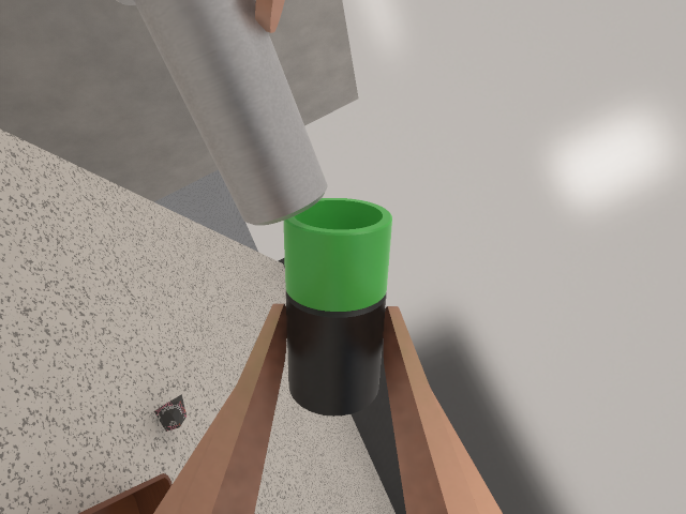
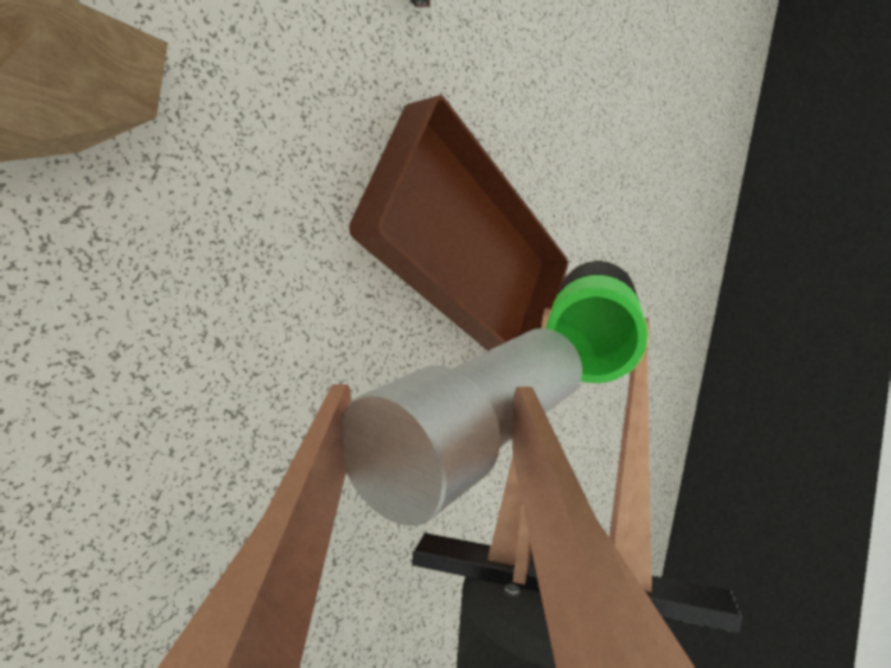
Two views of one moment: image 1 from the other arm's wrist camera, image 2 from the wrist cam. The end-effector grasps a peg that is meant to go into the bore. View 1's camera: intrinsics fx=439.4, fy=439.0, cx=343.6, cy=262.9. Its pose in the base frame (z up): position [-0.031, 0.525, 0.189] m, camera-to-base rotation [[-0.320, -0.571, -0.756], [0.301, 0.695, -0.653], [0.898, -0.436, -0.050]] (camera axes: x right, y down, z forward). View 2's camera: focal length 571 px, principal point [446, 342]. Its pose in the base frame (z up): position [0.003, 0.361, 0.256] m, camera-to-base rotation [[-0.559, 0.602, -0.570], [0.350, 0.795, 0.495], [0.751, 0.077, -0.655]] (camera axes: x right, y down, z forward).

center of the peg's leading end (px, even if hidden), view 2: [548, 364]
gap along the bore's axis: 4.1 mm
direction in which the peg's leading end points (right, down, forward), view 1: [0.34, 0.83, 0.44]
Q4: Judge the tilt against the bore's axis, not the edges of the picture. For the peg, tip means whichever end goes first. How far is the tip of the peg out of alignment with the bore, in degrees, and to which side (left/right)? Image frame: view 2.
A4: 21 degrees, right
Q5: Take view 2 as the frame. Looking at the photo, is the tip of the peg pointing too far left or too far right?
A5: It's pointing too far right.
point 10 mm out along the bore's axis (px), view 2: [594, 347]
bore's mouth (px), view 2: [595, 336]
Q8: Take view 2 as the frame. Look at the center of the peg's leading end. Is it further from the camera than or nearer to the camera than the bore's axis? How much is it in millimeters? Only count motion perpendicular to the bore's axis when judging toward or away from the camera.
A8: 8.3 mm further
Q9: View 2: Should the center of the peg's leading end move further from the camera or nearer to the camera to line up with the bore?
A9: nearer
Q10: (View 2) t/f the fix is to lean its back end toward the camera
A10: true
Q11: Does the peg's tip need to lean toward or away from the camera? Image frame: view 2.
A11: It needs to lean away from the camera.
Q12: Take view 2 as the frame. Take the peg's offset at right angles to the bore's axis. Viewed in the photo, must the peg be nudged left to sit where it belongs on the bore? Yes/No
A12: No
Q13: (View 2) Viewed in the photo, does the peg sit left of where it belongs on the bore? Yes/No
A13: Yes
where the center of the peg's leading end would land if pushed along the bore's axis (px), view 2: [549, 359]
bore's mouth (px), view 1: [338, 213]
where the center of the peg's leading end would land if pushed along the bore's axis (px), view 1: [287, 223]
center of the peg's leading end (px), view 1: [287, 205]
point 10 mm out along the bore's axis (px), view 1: [339, 172]
